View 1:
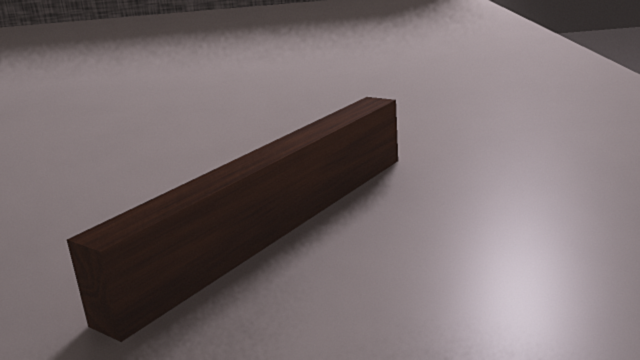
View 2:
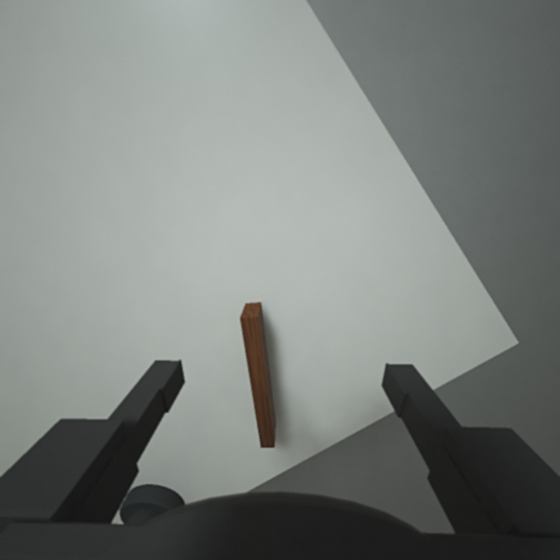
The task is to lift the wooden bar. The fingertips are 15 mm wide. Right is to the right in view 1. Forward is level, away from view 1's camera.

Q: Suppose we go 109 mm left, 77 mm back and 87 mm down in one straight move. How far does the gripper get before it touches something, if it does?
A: All the way
